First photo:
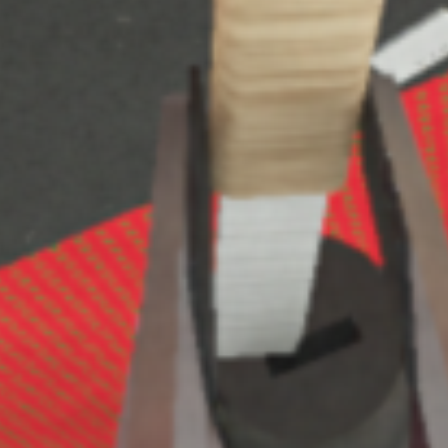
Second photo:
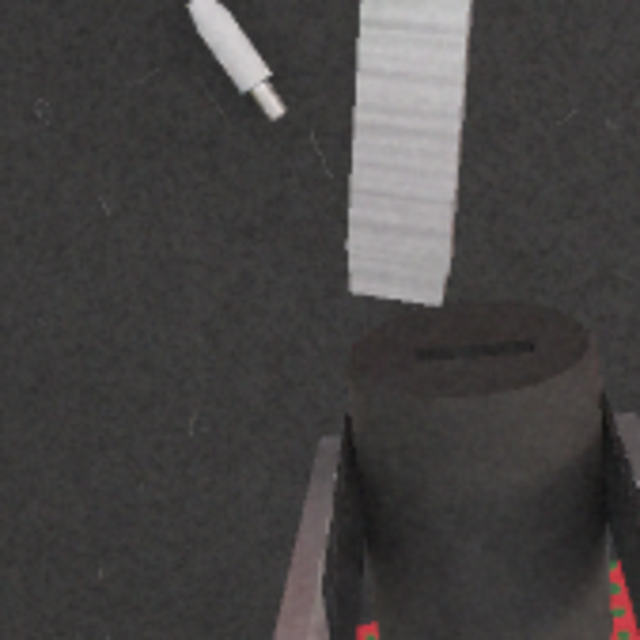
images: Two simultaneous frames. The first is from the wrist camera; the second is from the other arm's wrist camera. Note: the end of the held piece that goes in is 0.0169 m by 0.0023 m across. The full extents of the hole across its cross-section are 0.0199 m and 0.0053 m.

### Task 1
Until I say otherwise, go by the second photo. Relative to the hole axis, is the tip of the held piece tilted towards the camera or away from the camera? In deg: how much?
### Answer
0°
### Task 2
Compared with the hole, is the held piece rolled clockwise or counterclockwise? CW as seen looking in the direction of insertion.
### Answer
clockwise
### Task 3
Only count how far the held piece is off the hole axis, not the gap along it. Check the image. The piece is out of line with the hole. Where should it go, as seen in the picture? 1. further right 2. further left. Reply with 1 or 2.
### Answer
1
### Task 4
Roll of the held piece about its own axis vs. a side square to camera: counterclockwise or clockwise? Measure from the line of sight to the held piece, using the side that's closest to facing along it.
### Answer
clockwise
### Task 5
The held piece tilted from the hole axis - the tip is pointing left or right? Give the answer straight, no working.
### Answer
left
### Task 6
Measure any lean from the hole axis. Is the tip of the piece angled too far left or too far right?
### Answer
Too far left
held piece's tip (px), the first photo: (253, 351)
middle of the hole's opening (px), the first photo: (312, 346)
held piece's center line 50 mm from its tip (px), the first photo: (271, 207)
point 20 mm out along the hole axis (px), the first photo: (306, 303)
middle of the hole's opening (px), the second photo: (473, 350)
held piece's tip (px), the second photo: (395, 298)
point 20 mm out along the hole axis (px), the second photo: (463, 235)
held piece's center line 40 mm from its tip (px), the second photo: (412, 52)
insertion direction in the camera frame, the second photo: [0.09, 0.97, 0.22]
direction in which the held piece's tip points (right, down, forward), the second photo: [-0.07, 0.97, 0.22]
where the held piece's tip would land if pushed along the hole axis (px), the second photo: (402, 357)
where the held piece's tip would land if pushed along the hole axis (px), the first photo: (258, 372)
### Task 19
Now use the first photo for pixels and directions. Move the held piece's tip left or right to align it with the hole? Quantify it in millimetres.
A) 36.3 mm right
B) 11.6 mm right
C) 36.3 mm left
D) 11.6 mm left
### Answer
B
